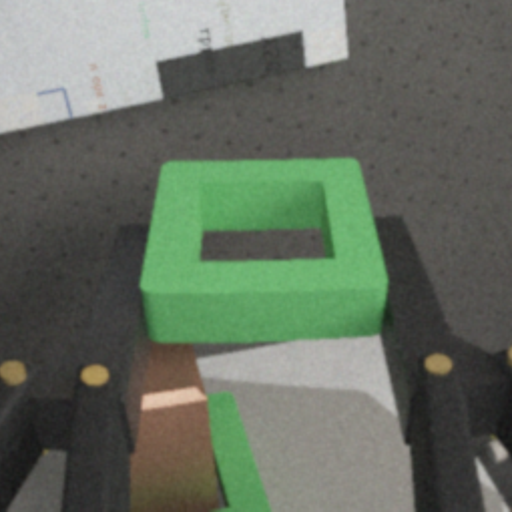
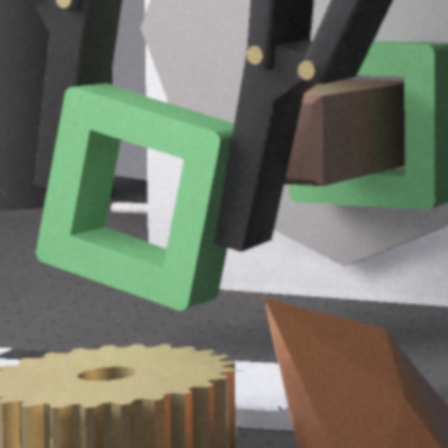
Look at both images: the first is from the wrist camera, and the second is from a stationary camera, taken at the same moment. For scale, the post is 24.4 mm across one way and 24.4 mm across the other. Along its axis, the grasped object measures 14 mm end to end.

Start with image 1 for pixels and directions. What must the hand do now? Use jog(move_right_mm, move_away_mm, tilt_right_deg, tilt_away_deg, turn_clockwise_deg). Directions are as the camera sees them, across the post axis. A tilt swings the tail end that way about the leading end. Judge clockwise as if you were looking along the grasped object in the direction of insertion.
jog(-28.9, -17.8, 0, 0, -13)

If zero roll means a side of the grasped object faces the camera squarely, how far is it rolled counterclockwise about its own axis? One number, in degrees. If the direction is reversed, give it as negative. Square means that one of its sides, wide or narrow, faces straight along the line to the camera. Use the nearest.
1
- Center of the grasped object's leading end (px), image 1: (262, 267)
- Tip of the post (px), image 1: (139, 360)
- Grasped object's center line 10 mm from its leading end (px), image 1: (262, 233)
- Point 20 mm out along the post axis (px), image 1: (128, 293)
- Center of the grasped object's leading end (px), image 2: (159, 190)
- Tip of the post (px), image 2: (278, 140)
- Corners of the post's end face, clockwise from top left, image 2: (245, 100), (312, 103), (312, 179), (245, 176)
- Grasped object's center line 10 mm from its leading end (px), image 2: (135, 195)
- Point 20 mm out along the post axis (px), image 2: (236, 148)
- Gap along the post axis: 9.2 mm
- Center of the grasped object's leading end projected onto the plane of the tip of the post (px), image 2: (180, 186)
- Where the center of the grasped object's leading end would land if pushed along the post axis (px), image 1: (263, 297)

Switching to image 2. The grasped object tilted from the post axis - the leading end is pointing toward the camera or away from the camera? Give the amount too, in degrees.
0 deg
